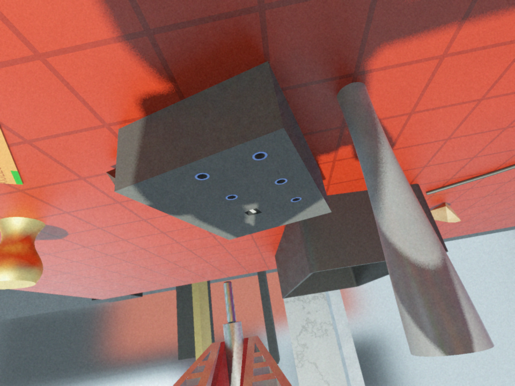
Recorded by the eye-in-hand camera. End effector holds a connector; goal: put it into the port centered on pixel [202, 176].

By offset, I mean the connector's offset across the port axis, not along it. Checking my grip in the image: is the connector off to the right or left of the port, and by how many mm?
Right, 6.5 mm

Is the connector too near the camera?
No

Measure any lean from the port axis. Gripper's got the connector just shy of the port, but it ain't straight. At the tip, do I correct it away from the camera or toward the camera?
Away
